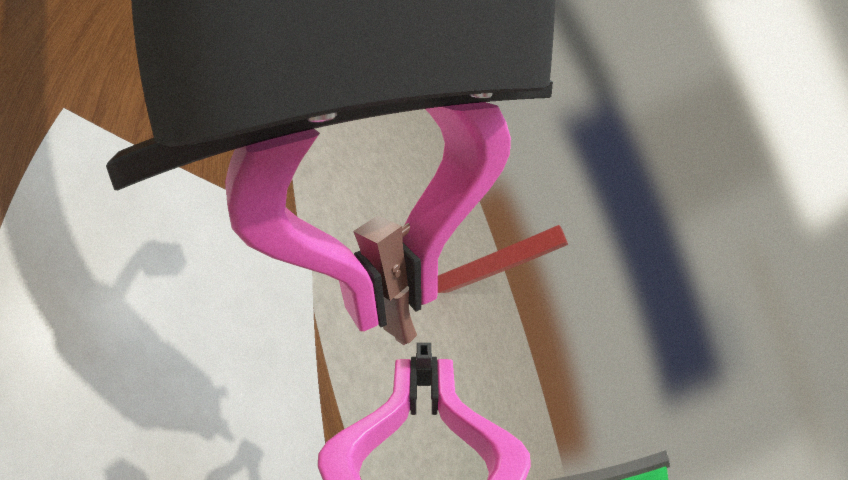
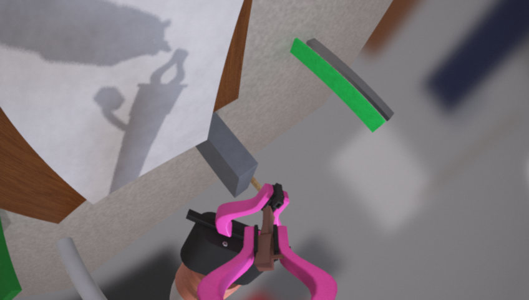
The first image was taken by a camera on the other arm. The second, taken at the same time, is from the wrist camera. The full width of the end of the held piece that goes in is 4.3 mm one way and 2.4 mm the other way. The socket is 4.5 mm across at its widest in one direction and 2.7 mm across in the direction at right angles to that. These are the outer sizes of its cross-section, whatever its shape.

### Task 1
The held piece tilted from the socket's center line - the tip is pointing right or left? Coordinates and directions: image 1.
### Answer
right
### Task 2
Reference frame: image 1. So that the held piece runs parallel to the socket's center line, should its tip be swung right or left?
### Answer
left
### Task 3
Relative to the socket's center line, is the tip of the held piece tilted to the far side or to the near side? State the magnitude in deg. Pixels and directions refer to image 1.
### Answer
0°
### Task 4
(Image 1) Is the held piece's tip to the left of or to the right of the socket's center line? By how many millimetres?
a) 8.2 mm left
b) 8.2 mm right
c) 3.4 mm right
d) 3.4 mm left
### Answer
a
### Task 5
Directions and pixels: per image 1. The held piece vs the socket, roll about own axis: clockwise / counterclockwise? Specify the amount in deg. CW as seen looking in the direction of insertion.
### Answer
counterclockwise, 50°
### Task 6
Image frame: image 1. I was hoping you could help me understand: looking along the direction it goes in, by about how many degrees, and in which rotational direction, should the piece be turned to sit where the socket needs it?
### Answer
50° clockwise
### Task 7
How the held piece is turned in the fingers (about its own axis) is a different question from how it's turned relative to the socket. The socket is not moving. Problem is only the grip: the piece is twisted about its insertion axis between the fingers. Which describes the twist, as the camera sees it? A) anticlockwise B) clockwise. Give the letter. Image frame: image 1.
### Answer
A
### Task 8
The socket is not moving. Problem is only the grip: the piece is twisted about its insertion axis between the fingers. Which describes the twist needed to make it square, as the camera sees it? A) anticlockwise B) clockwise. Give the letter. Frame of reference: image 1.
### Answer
B
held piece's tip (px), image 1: (402, 341)
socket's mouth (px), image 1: (424, 349)
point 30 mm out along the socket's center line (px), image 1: (424, 296)
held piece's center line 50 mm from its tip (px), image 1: (377, 232)
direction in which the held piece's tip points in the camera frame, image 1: [0.09, 0.80, 0.59]
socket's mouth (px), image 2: (278, 205)
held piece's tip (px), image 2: (269, 207)
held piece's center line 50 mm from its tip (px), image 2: (264, 265)
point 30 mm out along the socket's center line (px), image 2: (280, 236)
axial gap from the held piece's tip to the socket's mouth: 6.0 mm
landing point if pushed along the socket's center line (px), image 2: (269, 202)
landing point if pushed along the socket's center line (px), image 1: (402, 350)
